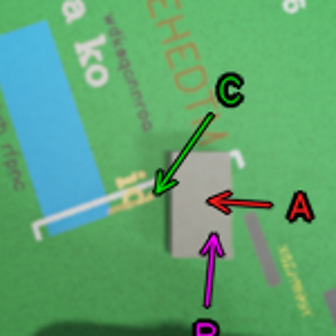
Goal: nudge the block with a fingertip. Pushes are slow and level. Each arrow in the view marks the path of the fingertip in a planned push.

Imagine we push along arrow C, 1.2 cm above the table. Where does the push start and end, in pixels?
From [211, 115] to [157, 191]

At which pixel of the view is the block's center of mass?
[198, 201]

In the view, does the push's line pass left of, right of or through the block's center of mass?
Left of it

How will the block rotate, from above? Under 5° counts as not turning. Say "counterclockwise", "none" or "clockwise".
counterclockwise
